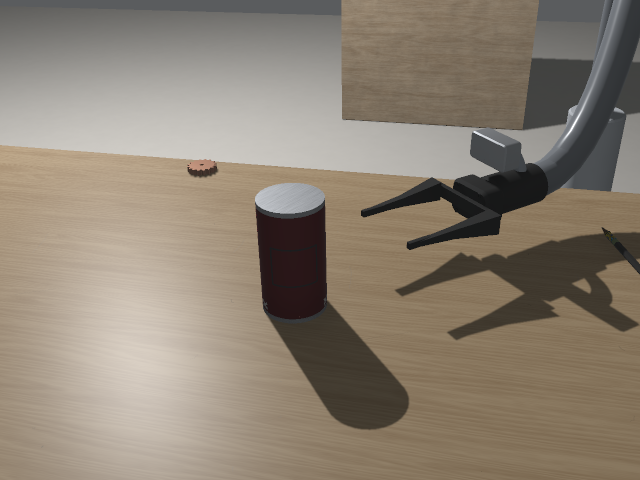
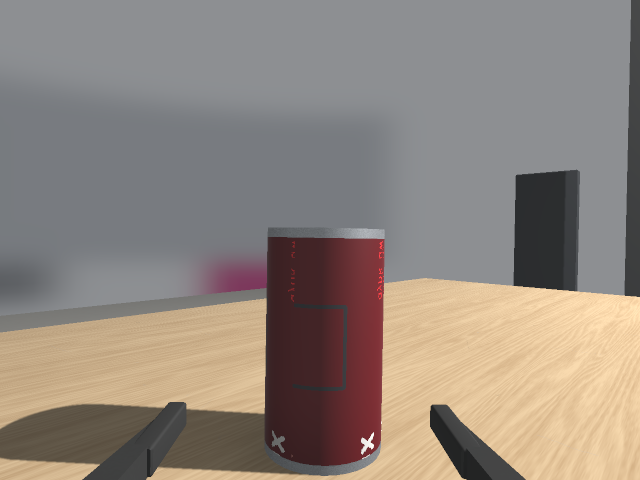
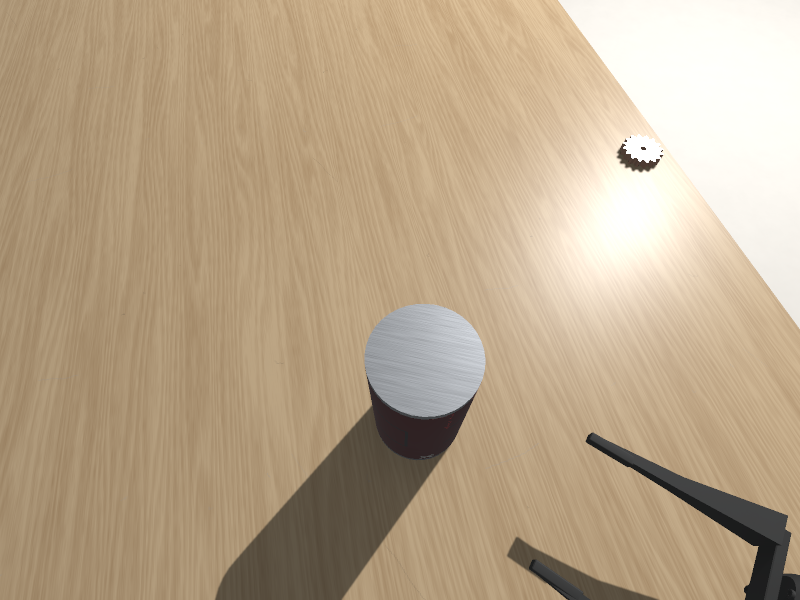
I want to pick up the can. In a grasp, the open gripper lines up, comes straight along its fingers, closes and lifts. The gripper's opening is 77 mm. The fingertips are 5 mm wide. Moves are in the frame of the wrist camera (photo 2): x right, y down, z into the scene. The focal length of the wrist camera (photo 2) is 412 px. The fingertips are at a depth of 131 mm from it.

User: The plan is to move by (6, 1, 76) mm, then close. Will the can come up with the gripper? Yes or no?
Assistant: No
